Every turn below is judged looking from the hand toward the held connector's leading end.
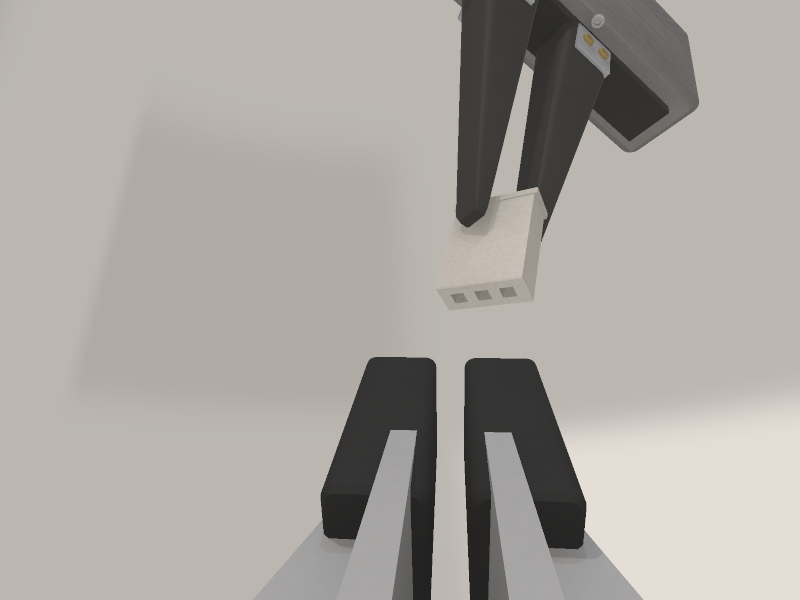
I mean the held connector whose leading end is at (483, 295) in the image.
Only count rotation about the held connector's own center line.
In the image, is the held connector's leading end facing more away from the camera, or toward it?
Toward
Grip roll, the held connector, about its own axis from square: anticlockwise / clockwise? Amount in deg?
28° anticlockwise
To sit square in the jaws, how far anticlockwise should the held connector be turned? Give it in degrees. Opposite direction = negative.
-28
